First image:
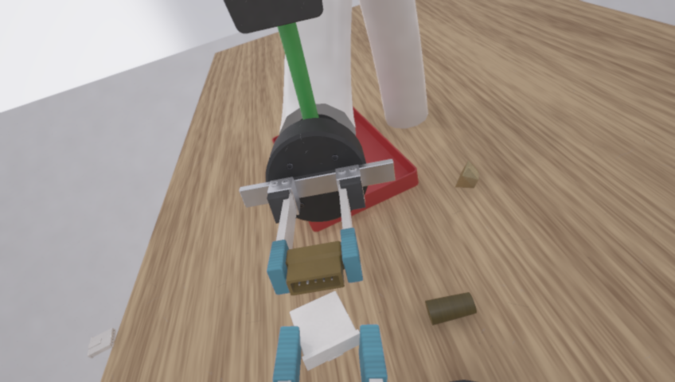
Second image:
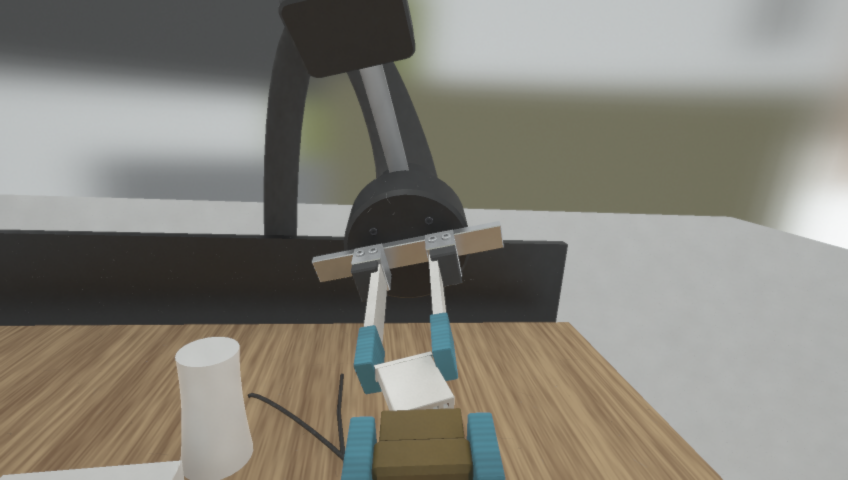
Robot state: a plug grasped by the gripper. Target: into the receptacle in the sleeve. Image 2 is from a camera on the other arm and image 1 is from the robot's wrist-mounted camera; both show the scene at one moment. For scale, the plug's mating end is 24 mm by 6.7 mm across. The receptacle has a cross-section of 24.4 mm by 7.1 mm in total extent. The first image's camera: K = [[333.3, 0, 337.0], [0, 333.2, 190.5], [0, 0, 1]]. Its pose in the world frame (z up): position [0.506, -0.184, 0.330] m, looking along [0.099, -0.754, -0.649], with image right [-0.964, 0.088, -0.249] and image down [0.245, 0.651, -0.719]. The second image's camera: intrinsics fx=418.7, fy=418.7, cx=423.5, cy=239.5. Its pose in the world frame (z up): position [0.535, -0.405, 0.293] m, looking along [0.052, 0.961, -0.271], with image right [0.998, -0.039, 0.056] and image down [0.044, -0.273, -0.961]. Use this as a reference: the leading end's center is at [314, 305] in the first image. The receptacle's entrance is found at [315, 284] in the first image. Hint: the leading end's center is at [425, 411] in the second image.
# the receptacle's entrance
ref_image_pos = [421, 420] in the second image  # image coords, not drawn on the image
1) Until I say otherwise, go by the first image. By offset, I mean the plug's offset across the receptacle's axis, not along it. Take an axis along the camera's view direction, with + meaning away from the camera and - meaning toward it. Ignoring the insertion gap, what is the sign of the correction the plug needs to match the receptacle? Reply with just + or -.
-
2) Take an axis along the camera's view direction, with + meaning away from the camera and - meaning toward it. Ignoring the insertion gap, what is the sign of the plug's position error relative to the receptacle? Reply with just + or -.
+
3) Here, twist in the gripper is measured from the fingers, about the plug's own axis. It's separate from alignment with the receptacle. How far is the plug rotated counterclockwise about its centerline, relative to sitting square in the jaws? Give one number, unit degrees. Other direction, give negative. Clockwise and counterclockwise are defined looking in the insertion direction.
+13
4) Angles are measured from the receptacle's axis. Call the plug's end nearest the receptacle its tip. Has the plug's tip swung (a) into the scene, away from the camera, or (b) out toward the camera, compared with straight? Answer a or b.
a
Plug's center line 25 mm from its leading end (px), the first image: [332, 347]
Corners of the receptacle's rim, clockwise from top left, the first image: [289, 283], [338, 275], [340, 285], [293, 293]
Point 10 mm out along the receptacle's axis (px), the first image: [315, 300]
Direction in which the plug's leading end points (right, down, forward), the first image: [-0.36, -0.43, 0.83]
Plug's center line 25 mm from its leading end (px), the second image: [404, 368]
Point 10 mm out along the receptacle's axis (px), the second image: [420, 398]
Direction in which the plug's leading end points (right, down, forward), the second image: [0.35, 0.40, -0.85]
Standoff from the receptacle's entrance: 8.2 mm
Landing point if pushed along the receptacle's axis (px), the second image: [426, 430]
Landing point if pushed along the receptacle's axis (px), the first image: [314, 292]
